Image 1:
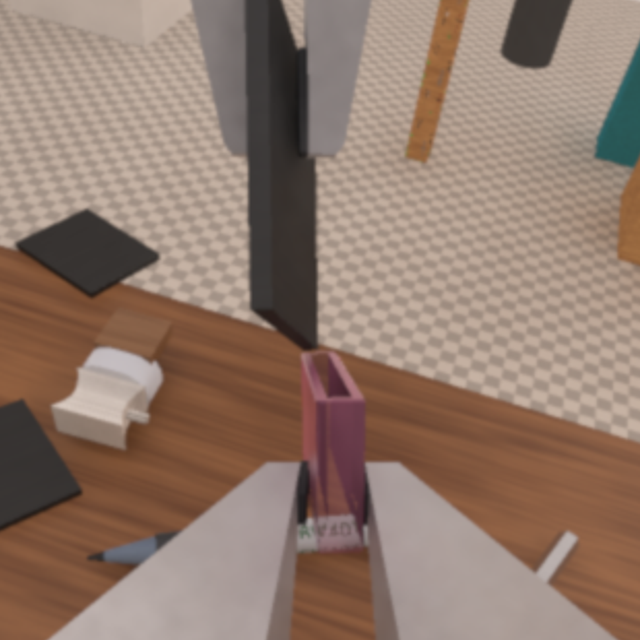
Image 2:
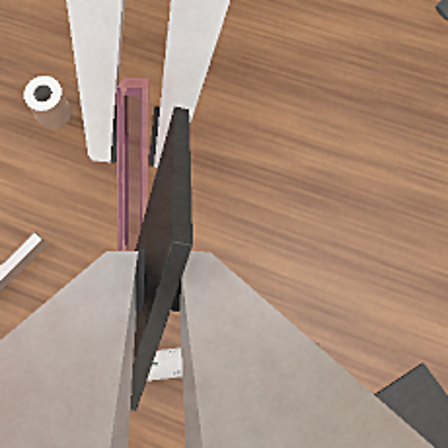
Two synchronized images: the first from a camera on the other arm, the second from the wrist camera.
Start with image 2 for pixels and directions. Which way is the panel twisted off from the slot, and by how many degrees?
Clockwise, 13°
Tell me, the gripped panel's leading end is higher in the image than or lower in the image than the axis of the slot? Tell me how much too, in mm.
Higher, 0.9 mm
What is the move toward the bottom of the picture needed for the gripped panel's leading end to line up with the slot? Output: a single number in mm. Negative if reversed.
0.9
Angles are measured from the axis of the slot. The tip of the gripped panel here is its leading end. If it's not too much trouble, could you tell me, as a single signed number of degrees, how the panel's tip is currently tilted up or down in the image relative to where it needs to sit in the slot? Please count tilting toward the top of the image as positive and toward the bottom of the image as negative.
+17°
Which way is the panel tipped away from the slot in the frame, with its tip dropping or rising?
rising
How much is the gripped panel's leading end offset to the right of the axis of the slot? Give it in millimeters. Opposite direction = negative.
7.2
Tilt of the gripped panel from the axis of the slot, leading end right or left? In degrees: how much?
Right, 1°
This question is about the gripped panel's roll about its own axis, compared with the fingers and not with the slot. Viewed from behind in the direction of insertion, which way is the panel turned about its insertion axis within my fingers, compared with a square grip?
Clockwise
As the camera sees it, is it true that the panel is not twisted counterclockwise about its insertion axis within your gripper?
Yes
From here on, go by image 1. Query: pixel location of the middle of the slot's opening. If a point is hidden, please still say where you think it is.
(327, 372)
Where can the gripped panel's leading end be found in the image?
(289, 333)
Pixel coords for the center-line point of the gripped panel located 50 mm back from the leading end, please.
(286, 60)
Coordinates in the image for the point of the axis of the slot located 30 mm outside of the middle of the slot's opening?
(326, 204)
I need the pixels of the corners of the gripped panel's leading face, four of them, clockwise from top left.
(249, 310), (272, 309), (318, 350), (302, 350)
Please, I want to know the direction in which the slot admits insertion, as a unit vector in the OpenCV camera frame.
[0.00, 0.94, 0.33]
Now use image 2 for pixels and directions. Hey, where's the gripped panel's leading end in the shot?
(159, 187)
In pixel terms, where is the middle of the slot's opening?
(132, 183)
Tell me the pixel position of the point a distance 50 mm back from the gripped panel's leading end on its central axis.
(153, 323)
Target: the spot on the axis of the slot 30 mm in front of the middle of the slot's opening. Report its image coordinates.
(126, 216)
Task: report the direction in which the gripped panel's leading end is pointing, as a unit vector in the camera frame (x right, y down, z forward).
[0.03, -0.61, 0.79]
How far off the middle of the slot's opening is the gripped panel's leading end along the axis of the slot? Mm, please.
7.5 mm
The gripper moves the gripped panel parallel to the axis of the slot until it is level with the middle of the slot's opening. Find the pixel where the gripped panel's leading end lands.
(159, 179)
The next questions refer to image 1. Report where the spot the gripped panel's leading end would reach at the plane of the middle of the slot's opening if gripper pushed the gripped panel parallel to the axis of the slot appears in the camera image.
(290, 373)
